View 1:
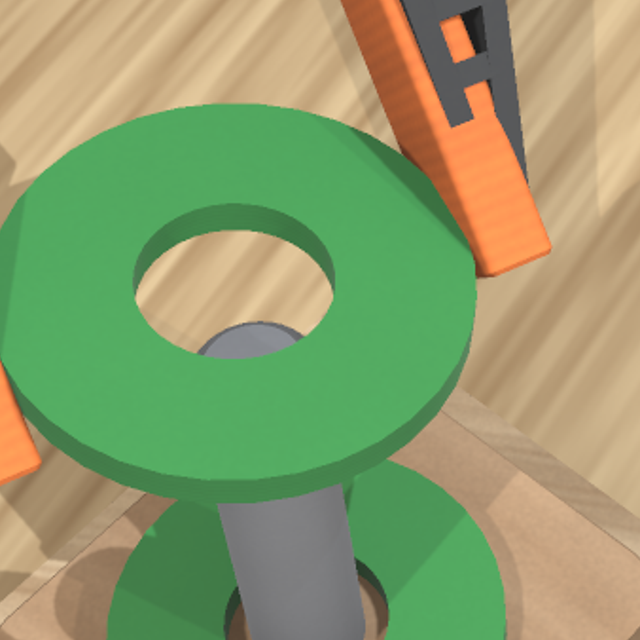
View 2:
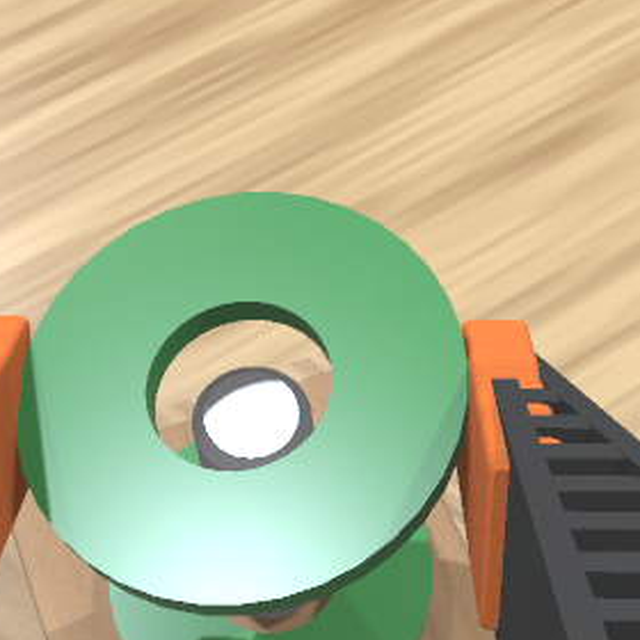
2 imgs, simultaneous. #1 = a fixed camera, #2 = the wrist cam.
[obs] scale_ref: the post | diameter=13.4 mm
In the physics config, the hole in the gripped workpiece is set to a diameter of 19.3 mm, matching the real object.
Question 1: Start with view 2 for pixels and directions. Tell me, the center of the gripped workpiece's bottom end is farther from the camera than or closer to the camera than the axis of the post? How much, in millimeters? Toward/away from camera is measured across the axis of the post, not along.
Closer, 2 mm

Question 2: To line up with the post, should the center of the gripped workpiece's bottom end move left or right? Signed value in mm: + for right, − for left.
0

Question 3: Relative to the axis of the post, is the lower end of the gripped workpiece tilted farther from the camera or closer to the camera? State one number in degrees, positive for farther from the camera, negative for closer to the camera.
-1.2

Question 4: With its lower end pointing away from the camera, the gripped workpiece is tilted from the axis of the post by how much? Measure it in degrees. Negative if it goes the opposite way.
-1.2

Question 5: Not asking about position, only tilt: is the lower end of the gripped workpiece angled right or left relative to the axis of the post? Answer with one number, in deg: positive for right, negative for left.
7.3

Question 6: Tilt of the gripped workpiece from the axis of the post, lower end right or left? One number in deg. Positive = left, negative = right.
-7.3

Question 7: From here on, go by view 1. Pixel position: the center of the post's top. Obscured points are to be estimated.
[252, 367]

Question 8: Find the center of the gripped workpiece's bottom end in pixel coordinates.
[234, 305]

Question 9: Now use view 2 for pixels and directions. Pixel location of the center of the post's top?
[251, 414]

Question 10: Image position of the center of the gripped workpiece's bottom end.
[245, 401]

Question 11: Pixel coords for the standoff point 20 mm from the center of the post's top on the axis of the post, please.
[240, 326]

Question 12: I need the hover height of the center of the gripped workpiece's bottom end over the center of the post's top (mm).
8 mm

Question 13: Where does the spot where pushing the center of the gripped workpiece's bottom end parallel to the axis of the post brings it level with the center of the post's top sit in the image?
[250, 432]

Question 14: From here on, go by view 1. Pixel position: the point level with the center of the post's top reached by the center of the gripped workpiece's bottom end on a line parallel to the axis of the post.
[244, 351]

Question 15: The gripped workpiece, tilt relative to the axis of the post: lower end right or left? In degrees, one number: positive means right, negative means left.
-7.2

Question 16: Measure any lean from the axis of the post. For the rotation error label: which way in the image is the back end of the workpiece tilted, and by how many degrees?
Right, 7.2°
